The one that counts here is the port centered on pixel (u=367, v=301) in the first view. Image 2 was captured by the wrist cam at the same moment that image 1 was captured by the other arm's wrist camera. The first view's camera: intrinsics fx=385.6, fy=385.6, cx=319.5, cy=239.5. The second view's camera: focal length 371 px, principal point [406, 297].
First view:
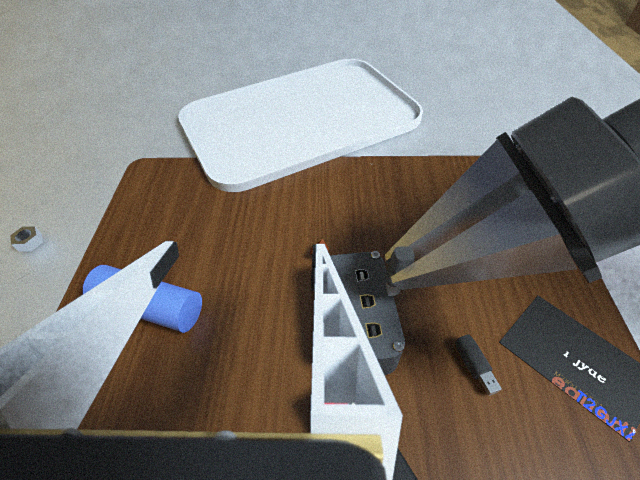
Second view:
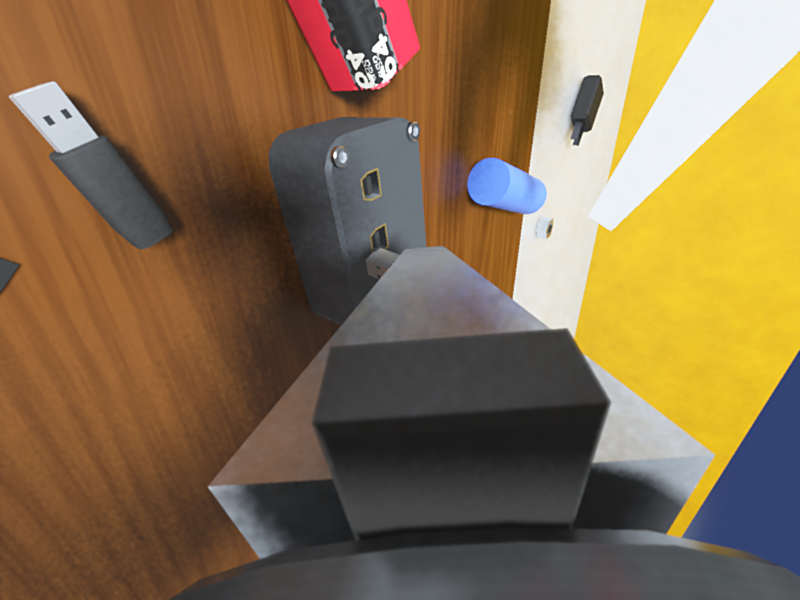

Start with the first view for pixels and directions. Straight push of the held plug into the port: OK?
Not yet. Tilt the held plug's back end 3° to the left and 3° nearer to the camera, pivoting on its tip. Move the held plug 14 mm to the left and 5 mm nearer to the camera. Then push it straight in.
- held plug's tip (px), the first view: [392, 290]
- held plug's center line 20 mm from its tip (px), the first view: [398, 271]
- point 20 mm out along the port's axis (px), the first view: [370, 284]
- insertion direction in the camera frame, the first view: [0.02, 0.63, 0.78]
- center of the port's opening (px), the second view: [379, 239]
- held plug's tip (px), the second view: [374, 262]
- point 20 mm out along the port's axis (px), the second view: [421, 250]
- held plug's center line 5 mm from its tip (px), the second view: [384, 266]
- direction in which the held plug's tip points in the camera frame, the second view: [-0.75, -0.33, 0.57]
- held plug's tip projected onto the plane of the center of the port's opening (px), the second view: [351, 255]
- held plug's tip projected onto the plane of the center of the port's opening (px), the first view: [390, 299]
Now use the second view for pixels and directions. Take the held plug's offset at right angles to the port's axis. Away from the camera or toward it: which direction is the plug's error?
Toward the camera.
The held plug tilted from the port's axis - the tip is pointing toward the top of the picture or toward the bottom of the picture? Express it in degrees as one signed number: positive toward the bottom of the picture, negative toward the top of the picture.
-4
